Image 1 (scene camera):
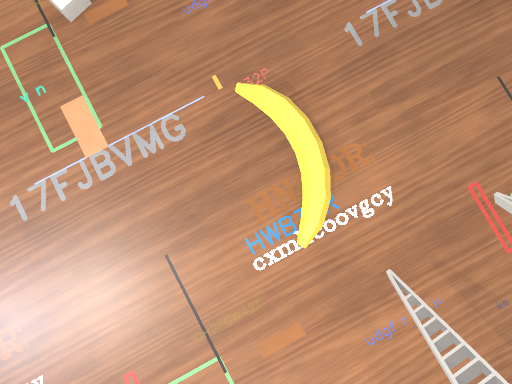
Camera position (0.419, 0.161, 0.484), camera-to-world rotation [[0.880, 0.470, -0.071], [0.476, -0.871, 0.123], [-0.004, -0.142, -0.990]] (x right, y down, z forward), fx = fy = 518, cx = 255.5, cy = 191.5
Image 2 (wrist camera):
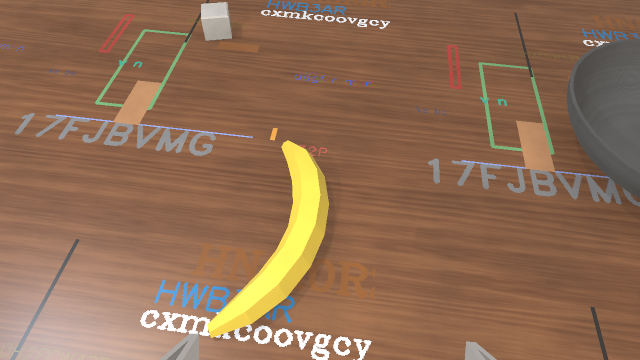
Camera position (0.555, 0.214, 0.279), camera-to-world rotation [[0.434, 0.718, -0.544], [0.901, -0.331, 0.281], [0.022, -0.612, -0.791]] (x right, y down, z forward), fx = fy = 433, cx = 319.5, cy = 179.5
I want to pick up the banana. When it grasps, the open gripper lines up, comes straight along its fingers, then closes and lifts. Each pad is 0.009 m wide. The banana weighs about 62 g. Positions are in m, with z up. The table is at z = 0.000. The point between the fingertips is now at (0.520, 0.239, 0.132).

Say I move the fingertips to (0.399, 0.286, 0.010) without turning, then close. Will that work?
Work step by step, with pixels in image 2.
Open fingertips: (248, 217) and (367, 221)
Their height above the table: 0.010 m
Way in: clear.
The fingers overlap it by 0.024 m from their tips.
Width at the pads: 0.028 m
Once gripped, the pads press on it about 5° from head-on.
Weight: about 62 g
Center of mass: (293, 228)
The pads can hold that.
Answer: Yes
